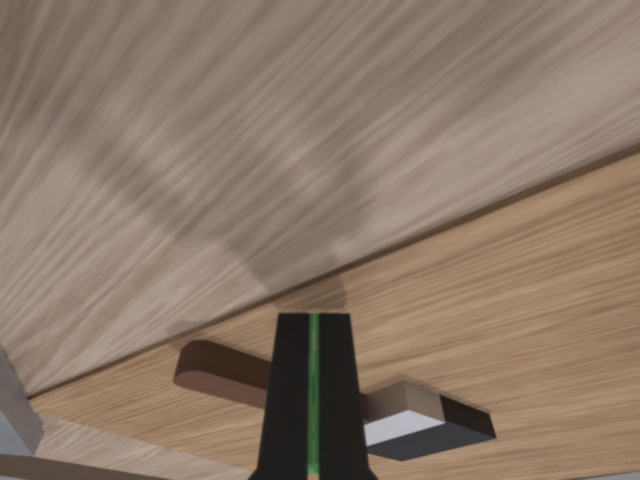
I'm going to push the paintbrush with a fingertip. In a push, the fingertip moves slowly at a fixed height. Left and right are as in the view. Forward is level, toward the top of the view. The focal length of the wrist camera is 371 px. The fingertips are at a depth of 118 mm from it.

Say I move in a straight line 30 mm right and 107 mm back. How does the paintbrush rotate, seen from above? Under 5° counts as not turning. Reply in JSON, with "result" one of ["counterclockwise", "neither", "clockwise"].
{"result": "neither"}

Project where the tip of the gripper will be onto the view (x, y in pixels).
[373, 426]
